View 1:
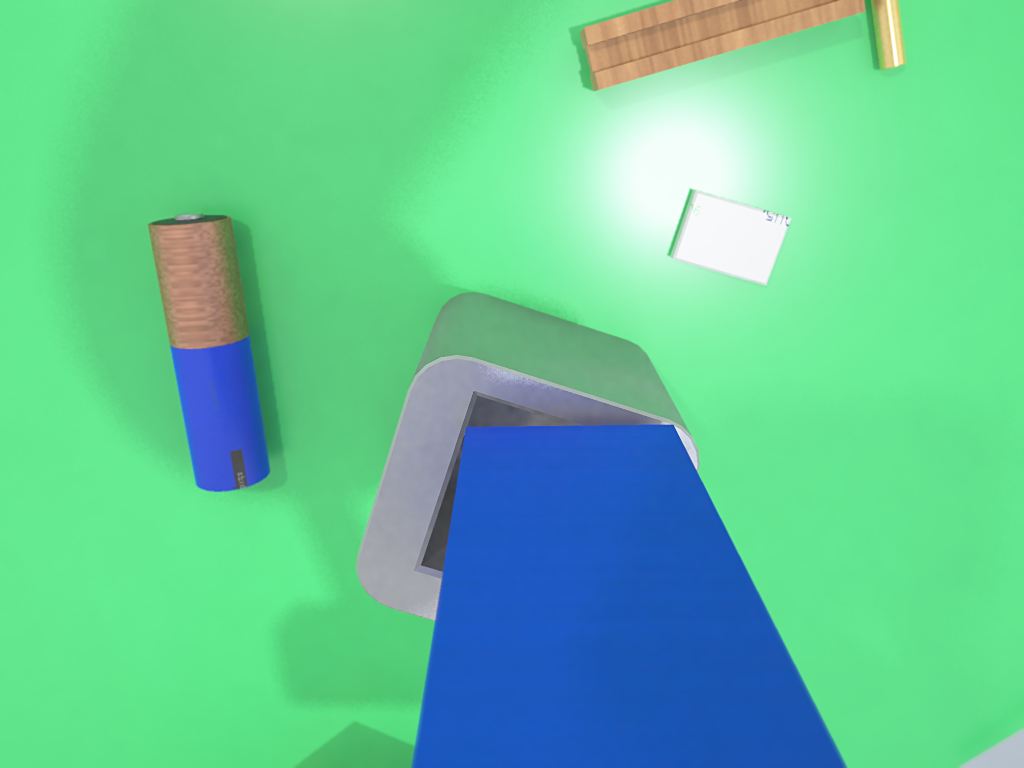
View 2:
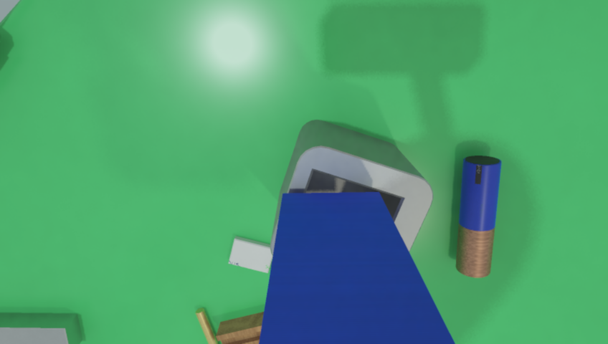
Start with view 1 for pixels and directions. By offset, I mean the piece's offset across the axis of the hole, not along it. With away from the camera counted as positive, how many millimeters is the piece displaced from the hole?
-1.2 mm
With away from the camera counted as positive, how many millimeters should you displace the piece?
1.2 mm
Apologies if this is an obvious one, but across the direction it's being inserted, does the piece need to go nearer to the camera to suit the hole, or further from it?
further
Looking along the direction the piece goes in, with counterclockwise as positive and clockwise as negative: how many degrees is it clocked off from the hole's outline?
19.1°
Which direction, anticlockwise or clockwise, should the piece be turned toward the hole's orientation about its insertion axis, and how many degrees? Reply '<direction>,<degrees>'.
clockwise,19.1
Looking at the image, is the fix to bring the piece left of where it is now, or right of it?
The fix is to bring it left.
